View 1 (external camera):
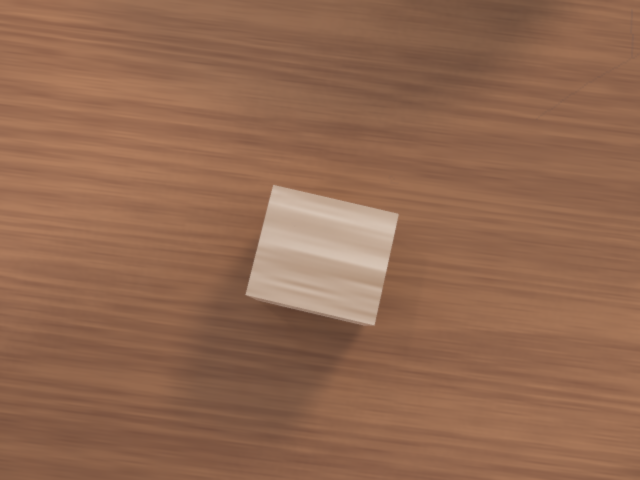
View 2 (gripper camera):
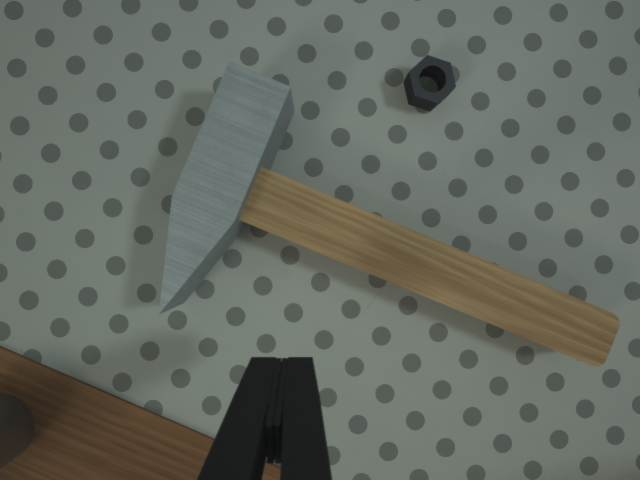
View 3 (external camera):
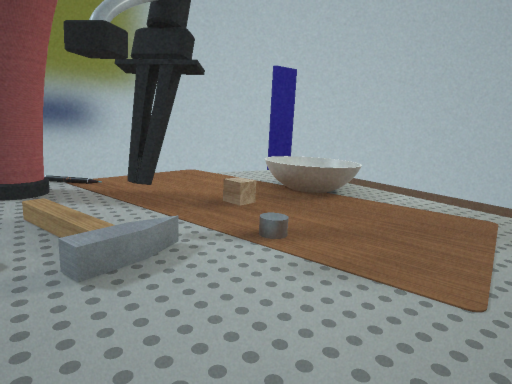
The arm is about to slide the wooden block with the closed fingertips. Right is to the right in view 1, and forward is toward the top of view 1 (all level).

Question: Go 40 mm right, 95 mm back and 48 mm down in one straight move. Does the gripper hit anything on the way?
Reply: Yes.
